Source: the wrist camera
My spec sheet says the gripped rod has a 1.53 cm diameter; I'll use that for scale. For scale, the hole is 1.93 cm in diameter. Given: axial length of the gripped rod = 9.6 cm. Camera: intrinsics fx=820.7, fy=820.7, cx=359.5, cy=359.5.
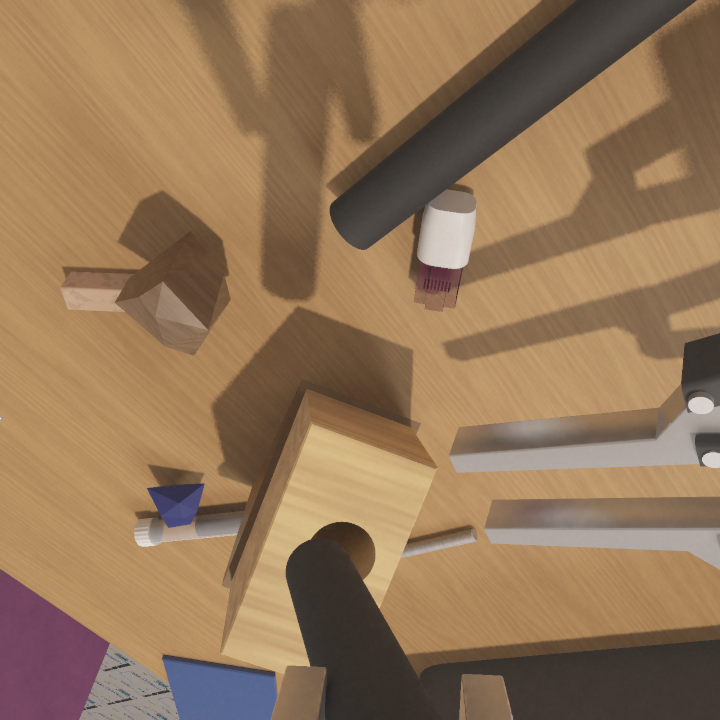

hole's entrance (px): [341, 555]
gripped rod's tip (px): [318, 570]
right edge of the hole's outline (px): [375, 549]
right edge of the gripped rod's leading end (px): [351, 564]
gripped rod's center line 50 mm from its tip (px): [356, 661]
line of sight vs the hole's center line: 22°
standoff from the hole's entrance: 38 mm
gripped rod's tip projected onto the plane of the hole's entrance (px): [313, 516]
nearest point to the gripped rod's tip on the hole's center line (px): [351, 616]
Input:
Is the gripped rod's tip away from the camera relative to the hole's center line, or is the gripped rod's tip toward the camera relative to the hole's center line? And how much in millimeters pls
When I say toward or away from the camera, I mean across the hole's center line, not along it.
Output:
toward, 12 mm
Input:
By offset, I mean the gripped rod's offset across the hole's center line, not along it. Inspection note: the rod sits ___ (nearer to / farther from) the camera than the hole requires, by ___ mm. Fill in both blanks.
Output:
Nearer to, 12 mm
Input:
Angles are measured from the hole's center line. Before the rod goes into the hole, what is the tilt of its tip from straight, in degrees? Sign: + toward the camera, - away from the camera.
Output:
-5°
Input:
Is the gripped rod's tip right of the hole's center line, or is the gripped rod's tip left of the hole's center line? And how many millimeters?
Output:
left, 6 mm
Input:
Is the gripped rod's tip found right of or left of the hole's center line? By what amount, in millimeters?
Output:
left, 6 mm
